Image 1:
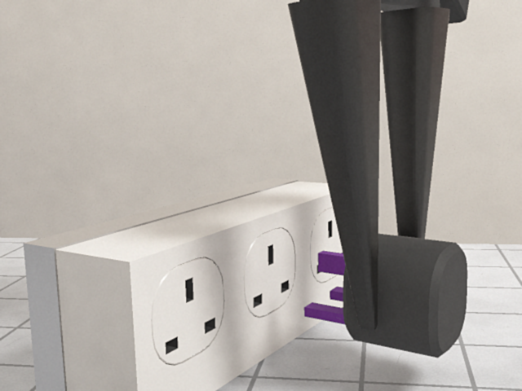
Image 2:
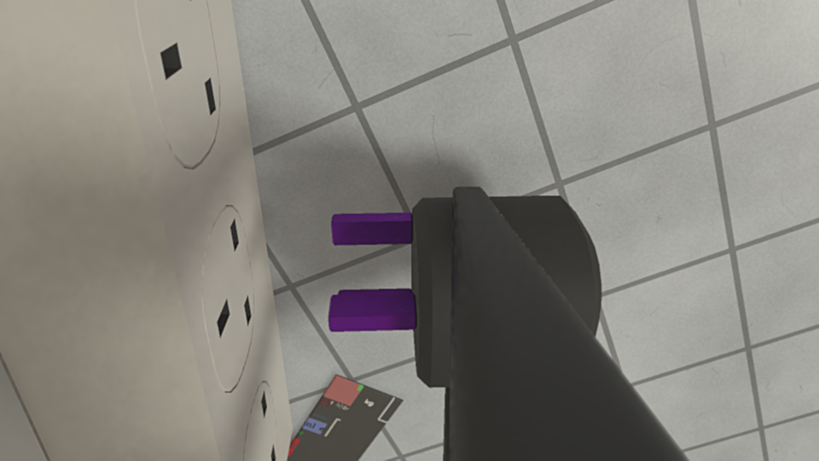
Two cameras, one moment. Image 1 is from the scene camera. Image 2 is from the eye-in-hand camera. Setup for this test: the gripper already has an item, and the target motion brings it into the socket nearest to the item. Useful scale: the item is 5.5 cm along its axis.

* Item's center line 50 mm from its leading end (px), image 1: (439, 298)
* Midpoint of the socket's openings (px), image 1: (271, 271)
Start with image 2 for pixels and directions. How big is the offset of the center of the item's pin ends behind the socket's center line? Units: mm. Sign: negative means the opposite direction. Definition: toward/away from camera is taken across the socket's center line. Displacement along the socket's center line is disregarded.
-1
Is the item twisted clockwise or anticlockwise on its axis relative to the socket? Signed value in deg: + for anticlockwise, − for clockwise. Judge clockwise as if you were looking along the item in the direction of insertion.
1
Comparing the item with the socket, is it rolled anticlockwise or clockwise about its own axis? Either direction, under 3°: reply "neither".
neither
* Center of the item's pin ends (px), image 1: (319, 278)
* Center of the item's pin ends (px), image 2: (332, 292)
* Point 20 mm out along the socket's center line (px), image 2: (319, 295)
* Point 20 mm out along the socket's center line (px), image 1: (312, 278)
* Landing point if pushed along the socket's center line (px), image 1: (272, 271)
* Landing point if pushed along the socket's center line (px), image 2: (231, 294)
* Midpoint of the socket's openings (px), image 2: (232, 297)
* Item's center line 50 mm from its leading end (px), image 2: (548, 287)
